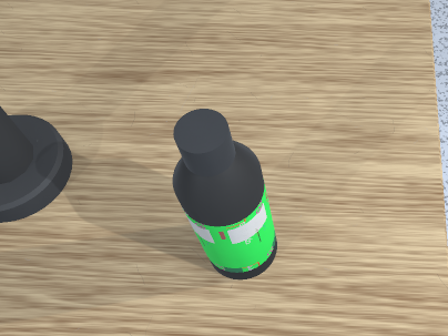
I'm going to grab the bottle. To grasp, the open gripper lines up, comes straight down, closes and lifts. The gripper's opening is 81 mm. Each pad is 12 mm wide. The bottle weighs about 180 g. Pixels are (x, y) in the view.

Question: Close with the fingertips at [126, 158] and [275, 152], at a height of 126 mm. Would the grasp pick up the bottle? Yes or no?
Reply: Yes
